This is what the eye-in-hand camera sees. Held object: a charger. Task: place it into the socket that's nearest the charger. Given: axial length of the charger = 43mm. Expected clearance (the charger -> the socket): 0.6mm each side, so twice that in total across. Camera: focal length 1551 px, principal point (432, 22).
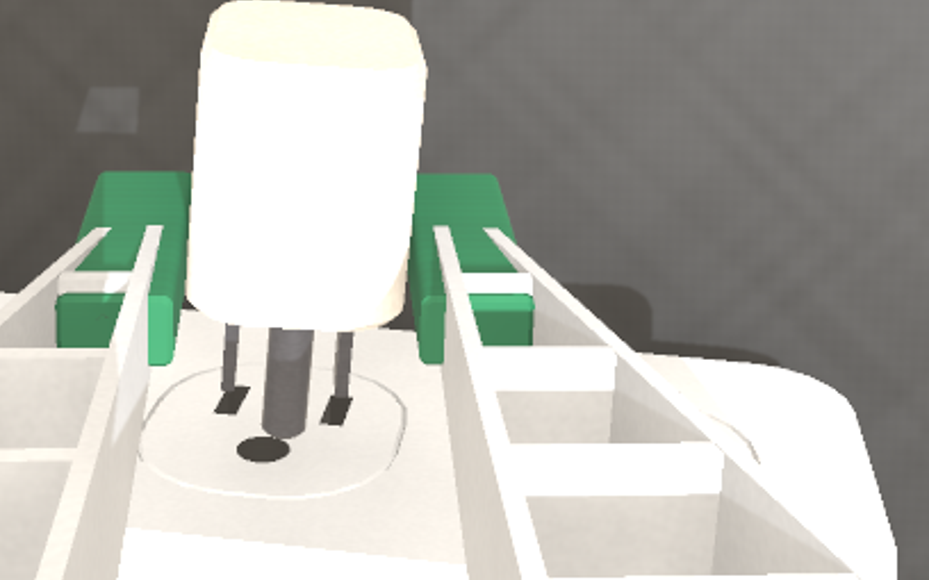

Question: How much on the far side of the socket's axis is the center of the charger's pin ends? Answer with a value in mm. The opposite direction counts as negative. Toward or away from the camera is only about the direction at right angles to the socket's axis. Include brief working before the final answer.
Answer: Tip at (284, 404), socket at (274, 424)
Gap along the axis ≈ 6.3 mm
Pushed straight in, it lands at (282, 456)
Its miss has a component of 31.5 px to the near side
Scale that way ≈ 4.28 px/mm
Offset = 31.5 / 4.28 = 7.4 mm
Final answer: -7.4
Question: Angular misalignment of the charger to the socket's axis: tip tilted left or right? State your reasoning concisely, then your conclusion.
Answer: Tip at (284, 404)
30 mm back along its center line: (305, 147)
If it were straight, that would be at (291, 146)
The difference has a component of 14.6 px right
At about 9.43 px/mm, that's 14.6 / 9.43 = 1.5 mm
Its rear end leans asin(1.5 / 30) = 3° that way, so its tip points left
Final answer: Left
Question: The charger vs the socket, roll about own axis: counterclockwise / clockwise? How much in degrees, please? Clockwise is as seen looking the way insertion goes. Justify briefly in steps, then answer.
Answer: Across its tip, its midline runs from (219, 401) to (348, 408)
Matched to the socket, that would run from (221, 395) to (347, 414)
So it's rolled about 12° counterclockwise
Final answer: 12° counterclockwise
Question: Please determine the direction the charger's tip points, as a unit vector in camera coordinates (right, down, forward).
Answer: [-0.10, 0.97, 0.22]
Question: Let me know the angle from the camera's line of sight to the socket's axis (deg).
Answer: 62
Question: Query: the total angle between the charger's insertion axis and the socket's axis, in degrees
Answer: 3
